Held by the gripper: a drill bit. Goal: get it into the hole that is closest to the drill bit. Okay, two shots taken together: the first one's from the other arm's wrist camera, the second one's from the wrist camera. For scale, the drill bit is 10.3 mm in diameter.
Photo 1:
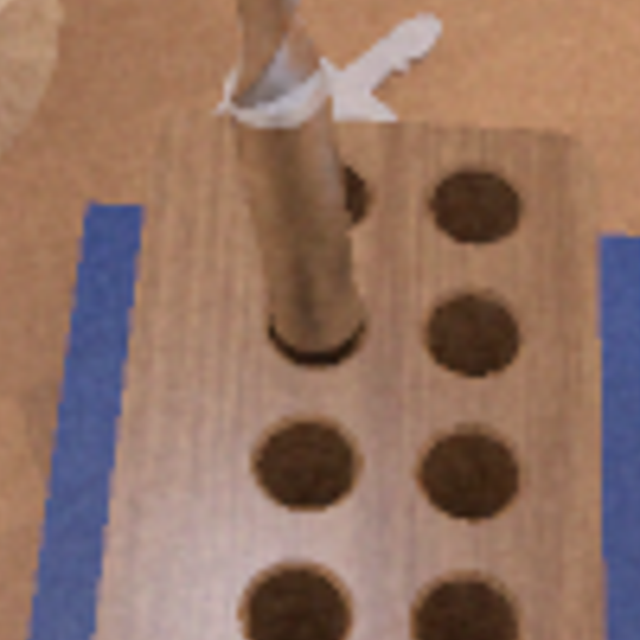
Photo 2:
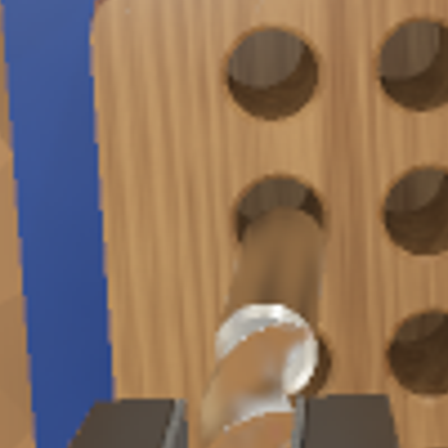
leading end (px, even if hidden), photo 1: (317, 318)
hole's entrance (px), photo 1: (316, 322)
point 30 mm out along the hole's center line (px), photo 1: (323, 173)
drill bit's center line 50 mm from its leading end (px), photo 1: (267, 36)
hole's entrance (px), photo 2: (280, 223)
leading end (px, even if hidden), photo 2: (283, 245)
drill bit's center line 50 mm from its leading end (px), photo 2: (261, 376)
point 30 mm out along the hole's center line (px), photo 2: (300, 290)
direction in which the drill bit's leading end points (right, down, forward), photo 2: [0.01, -0.20, 0.98]
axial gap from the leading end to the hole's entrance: 3.9 mm
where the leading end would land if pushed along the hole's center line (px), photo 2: (281, 237)
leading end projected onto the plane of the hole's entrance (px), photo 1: (316, 335)
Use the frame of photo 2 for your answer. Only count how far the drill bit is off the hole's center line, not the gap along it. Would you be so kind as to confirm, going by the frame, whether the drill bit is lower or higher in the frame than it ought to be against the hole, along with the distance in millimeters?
Lower, 1.8 mm
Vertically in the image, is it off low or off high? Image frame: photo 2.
Low
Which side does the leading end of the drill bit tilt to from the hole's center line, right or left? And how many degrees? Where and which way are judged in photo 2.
right, 7°
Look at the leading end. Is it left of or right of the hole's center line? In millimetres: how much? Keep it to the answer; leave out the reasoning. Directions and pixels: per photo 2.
right, 0.2 mm
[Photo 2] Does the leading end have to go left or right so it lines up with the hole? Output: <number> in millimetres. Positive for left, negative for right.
0.2
